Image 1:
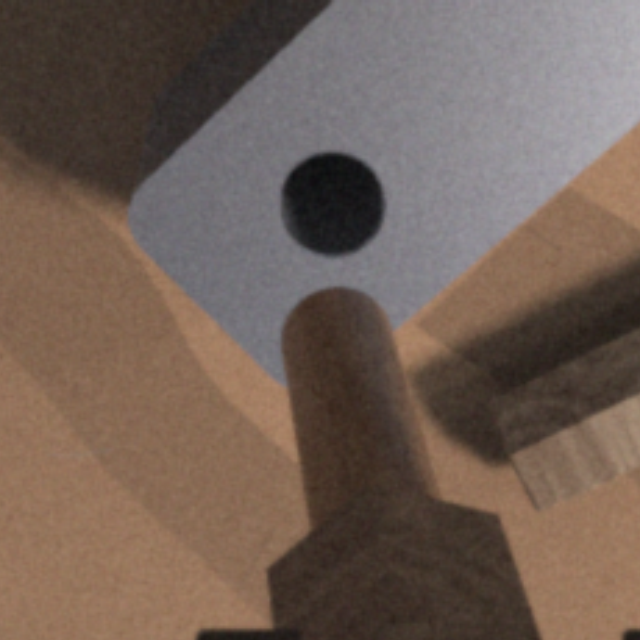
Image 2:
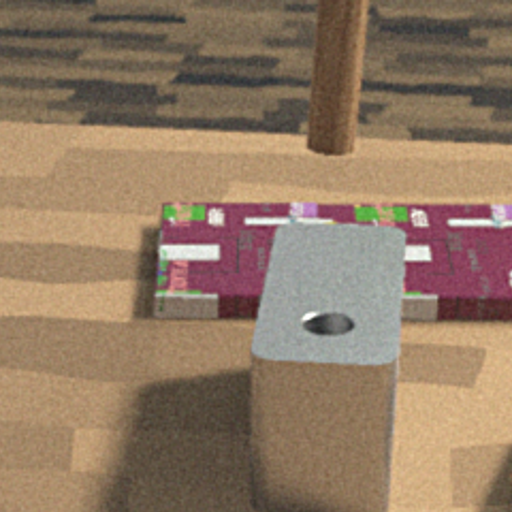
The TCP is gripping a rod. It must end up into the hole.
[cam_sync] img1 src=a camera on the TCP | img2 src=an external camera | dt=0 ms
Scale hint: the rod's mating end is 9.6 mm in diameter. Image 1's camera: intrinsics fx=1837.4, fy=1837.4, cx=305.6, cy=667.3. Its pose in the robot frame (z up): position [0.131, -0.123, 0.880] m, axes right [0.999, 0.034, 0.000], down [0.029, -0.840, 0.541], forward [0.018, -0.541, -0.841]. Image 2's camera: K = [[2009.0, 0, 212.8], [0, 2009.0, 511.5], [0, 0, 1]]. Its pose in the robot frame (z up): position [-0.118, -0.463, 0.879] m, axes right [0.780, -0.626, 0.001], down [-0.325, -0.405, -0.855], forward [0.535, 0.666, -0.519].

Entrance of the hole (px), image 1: [331, 205]
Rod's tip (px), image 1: [336, 340]
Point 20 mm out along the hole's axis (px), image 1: [333, 276]
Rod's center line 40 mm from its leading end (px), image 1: [390, 575]
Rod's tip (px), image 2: [330, 148]
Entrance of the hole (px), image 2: [327, 323]
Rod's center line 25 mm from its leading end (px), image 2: [341, 22]
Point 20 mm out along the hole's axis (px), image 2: [330, 234]
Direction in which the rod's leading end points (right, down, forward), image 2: [-0.06, 0.88, 0.48]
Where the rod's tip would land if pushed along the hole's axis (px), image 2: [324, 322]
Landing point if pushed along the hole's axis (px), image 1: [331, 195]
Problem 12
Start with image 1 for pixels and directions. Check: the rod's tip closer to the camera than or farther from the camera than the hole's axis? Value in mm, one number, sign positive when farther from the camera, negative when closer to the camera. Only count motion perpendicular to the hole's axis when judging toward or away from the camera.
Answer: -1.1
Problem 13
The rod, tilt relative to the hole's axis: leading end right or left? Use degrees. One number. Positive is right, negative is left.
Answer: -4
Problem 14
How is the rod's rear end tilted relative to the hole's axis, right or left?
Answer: Right
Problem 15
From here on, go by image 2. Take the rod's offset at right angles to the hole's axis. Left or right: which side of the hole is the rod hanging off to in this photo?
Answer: left
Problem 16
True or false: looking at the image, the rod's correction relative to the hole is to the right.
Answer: True
